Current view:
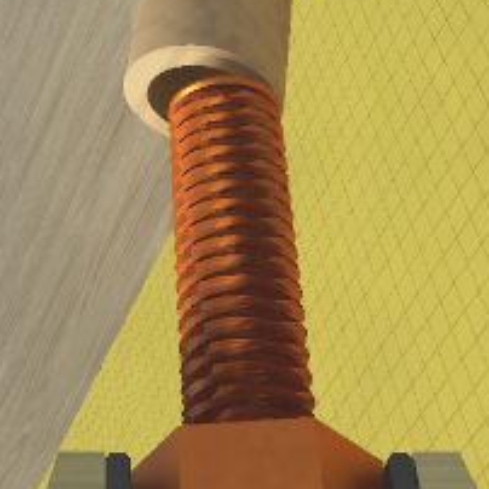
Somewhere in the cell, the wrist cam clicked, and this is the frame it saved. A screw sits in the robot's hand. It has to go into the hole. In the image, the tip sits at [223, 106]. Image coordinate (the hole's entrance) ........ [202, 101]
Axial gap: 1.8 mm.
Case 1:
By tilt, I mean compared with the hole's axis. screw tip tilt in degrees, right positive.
-10
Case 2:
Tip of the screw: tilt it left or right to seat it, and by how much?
Right by 10°
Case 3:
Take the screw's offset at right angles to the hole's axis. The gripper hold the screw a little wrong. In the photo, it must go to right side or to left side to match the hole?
Left side
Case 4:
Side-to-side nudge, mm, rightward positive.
-1.9 mm
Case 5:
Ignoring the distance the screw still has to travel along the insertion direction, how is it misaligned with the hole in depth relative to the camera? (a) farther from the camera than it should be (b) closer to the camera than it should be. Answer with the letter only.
b
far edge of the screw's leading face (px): [219, 137]
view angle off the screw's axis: 56°
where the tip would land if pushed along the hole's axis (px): [225, 89]
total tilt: 10°
